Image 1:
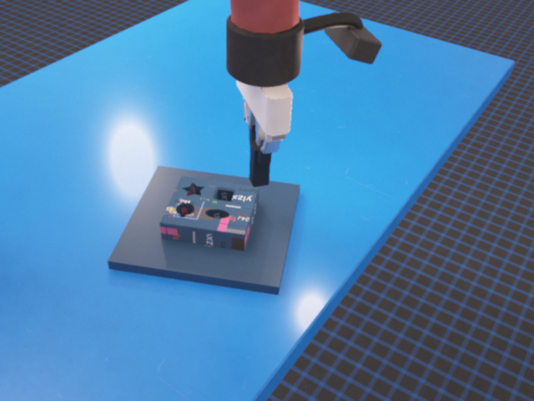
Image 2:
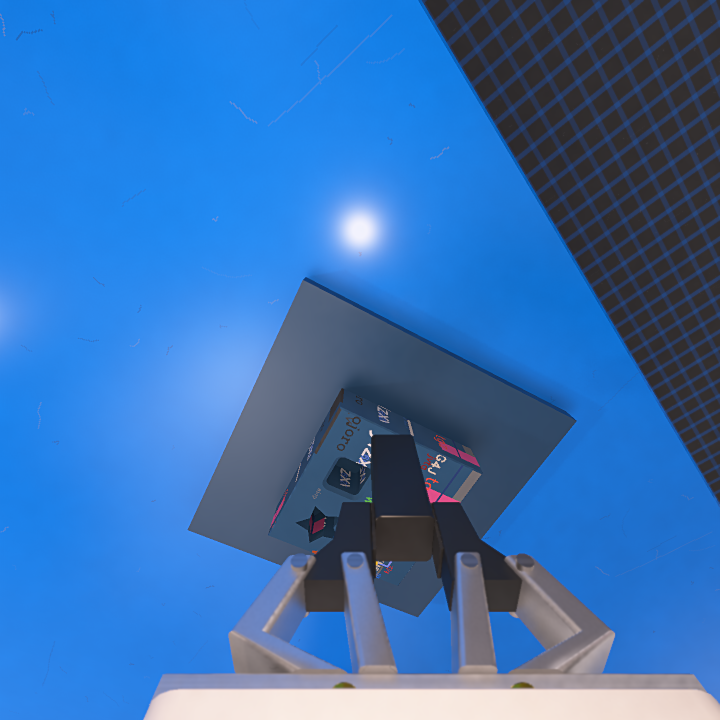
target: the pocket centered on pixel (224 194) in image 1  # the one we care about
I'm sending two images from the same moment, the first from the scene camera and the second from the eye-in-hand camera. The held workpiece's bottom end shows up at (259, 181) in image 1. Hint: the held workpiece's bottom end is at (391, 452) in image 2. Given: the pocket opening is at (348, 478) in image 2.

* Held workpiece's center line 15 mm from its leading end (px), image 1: (259, 170)
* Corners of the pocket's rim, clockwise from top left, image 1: (217, 187), (234, 190), (231, 200), (214, 198)
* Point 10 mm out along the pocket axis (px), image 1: (224, 187)
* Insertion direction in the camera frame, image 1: [-0.04, 0.78, 0.63]
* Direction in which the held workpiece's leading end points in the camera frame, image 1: [-0.04, 0.78, 0.63]
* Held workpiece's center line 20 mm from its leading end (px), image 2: (395, 482)
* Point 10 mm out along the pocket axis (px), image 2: (348, 491)
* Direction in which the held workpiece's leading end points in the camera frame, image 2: [0.00, -0.33, 0.94]
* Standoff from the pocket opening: 26 mm
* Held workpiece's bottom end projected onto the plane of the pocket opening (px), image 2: (387, 422)
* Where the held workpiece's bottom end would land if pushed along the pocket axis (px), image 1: (258, 199)

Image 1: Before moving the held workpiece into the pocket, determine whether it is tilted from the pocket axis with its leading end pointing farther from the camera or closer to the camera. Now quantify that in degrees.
0°

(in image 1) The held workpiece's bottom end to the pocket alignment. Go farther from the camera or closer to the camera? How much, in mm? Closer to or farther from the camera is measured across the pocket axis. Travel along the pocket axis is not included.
9 mm farther

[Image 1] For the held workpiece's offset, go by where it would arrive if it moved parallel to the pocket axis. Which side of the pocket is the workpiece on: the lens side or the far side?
the lens side

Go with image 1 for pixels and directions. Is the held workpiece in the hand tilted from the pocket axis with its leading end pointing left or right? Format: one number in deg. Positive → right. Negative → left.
0

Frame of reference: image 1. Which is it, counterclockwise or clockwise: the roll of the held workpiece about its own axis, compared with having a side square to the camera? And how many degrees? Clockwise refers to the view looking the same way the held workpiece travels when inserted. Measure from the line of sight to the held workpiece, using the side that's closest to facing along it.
19° counterclockwise

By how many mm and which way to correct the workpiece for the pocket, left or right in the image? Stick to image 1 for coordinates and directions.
38 mm left

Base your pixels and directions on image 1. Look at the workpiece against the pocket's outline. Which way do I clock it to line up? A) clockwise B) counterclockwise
A

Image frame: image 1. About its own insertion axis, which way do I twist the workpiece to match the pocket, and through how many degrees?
Clockwise, through 27 degrees.

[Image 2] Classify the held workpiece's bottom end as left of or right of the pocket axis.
Right

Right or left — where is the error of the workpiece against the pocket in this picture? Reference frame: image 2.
Right
